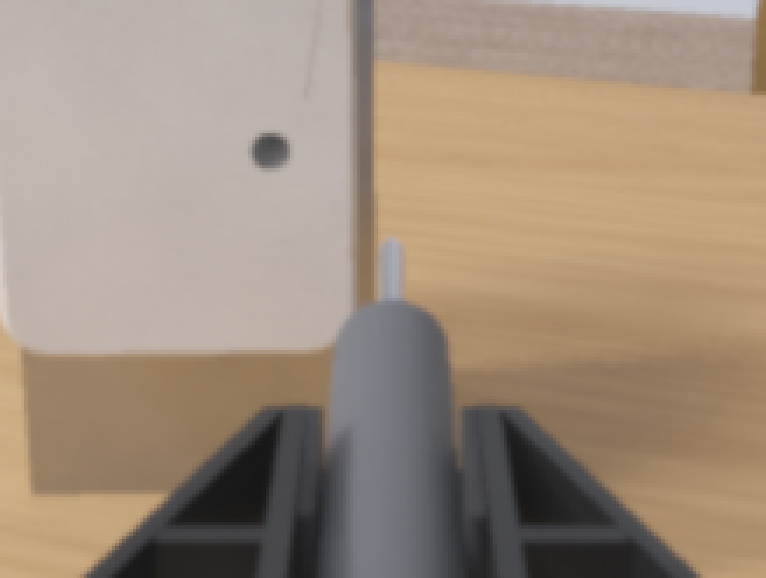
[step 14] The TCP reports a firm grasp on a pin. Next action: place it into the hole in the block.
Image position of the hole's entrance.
(270, 151)
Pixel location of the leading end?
(391, 238)
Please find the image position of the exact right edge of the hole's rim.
(290, 151)
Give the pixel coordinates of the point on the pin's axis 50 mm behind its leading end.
(391, 435)
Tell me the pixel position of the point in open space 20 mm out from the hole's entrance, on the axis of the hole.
(265, 210)
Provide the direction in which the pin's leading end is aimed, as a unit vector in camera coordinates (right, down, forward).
[0.00, -0.30, 0.96]
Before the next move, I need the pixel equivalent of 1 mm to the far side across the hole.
8.4
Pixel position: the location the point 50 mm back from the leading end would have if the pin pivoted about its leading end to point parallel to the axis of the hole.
(414, 438)
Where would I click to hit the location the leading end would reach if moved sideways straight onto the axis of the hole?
(270, 152)
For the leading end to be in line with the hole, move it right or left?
Left
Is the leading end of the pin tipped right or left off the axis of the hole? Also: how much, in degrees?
Right, 2.3°
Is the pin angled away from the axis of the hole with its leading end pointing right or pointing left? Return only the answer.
Right
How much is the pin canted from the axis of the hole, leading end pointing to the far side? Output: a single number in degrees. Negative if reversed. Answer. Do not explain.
0.4
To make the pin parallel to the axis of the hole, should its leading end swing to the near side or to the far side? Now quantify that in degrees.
Near side, 0.4°
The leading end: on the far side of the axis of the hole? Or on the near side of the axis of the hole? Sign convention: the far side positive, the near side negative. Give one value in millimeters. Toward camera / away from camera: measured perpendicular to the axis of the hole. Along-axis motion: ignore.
10.7
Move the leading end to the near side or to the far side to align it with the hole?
Near side
